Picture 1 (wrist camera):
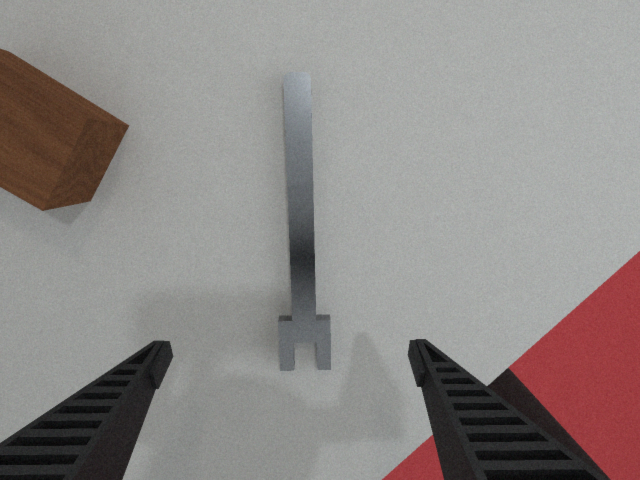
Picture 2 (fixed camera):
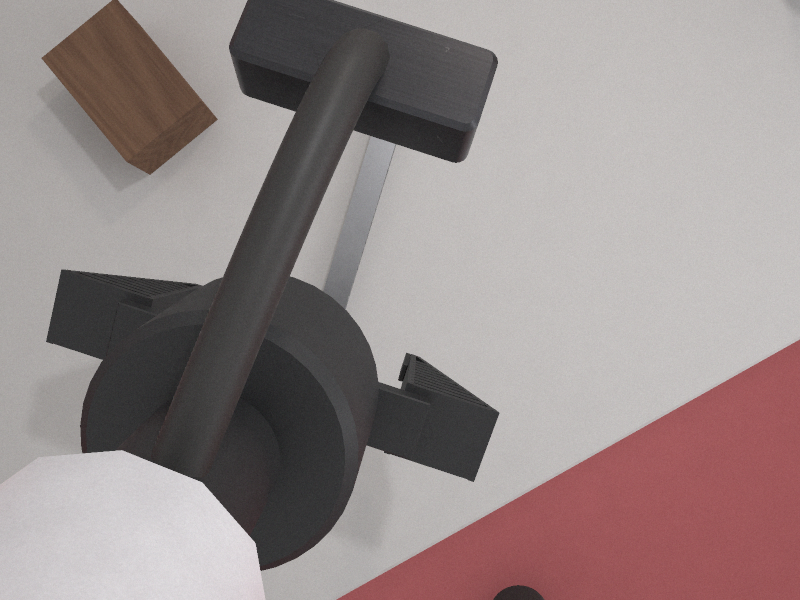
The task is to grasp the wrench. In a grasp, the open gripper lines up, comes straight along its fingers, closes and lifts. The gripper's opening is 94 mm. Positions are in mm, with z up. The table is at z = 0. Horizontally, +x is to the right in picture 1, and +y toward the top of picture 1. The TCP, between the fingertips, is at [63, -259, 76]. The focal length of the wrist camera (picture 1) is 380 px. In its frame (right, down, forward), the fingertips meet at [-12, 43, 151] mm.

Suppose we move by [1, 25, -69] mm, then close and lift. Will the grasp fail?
No

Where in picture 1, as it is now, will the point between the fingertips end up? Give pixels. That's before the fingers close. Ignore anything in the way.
[300, 246]

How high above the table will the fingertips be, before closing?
6 mm
